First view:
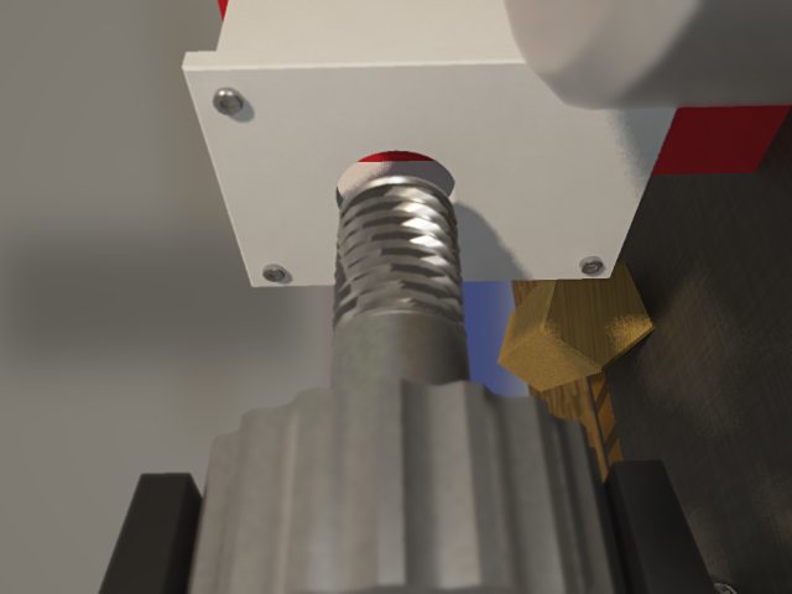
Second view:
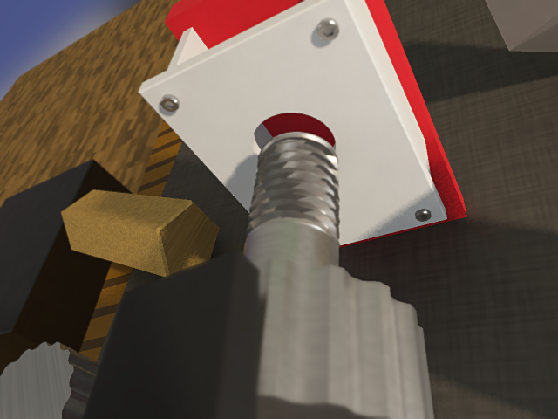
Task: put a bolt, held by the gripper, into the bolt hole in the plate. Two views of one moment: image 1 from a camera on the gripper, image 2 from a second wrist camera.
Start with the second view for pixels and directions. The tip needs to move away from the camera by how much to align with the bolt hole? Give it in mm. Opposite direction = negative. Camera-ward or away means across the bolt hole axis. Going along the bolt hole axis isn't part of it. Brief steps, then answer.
The second view: tip at [298, 161], bolt hole at [293, 146]
The first view: tip at [397, 215], bolt hole at [396, 197]
Let g be the gap along the axis, d the offset away from the second view's camera, and s the offset to the right in the second view
s ≈ 1.6 mm
In the second view it looks 3.4 mm out along the axis: 0.68 g + 0.74 d - 0.01 s = 3.4
In the first view it looks 0.0 mm across the axis (right is positive): 0.84 d + 0.54 s = 0.0
Solving: g = 6.1 mm, d = -1.0 mm
Answer: 1.0
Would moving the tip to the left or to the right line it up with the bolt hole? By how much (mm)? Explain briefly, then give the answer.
Tip at [298, 161], bolt hole at [293, 146]
Gap along the axis ≈ 6.2 mm
Pushed straight in, it lands at [300, 143]
Its miss has a component of 6.3 px to the right
Scale that way ≈ 3.96 px/mm
Offset = 6.3 / 3.96 = 1.6 mm
Answer: left, 1.6 mm
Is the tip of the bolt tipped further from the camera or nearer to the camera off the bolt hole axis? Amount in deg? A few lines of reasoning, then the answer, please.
If it were straight, the bolt would be seen about 44° from end-on
It's seen about 44° from end-on
Its back end leans 44 - 44 = 0°
Answer: 0°
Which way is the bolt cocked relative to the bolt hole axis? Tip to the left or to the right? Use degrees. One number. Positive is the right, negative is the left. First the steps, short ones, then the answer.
Tip at [298, 161]
50 mm back along its center line: [282, 360]
If it were straight, that would be at [280, 361]
The difference has a component of 2.5 px to the right
At about 5.75 px/mm, that's 2.5 / 5.75 = 0.4 mm
Its back end leans asin(0.4 / 50) = 0° that way
Answer: 0
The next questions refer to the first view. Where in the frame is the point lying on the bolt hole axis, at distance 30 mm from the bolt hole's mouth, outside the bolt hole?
[400, 341]
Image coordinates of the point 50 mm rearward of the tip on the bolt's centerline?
[403, 511]
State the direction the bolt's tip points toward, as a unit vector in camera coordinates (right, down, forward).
[-0.02, -0.80, 0.60]
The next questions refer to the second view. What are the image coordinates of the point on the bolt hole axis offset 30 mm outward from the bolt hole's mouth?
[283, 242]
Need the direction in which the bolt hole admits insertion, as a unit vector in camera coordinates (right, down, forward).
[0.09, -0.76, 0.64]
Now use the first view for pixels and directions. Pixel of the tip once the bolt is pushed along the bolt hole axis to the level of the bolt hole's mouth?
[396, 189]
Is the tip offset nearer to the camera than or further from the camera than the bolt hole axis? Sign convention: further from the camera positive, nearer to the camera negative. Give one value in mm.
-1.9
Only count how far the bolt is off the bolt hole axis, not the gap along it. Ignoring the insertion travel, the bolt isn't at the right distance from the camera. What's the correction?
Move it farther from the camera.
